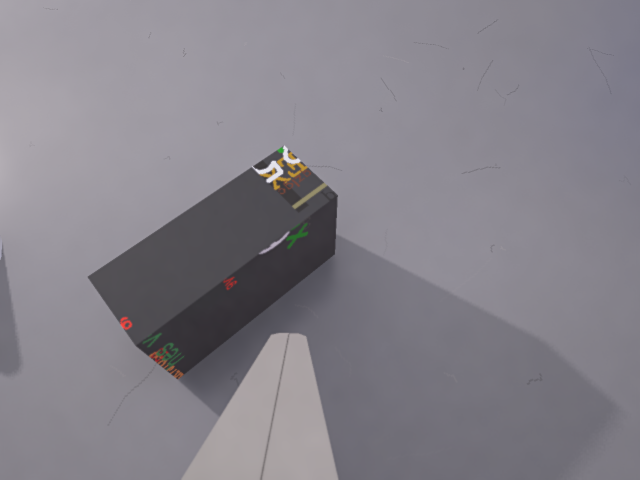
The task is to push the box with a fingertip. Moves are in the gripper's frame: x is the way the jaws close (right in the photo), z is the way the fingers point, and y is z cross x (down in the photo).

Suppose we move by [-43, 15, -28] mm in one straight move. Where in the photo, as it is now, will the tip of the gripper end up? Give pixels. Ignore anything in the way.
[72, 467]

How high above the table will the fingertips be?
35 mm

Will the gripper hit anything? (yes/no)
no

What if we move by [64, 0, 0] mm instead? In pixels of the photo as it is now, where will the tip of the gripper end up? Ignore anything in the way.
[546, 349]

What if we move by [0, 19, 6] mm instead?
[291, 386]

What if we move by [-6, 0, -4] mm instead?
[261, 346]

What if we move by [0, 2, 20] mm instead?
[297, 308]

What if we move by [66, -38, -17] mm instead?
[633, 224]

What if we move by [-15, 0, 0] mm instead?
[229, 336]

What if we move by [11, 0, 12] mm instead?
[331, 316]
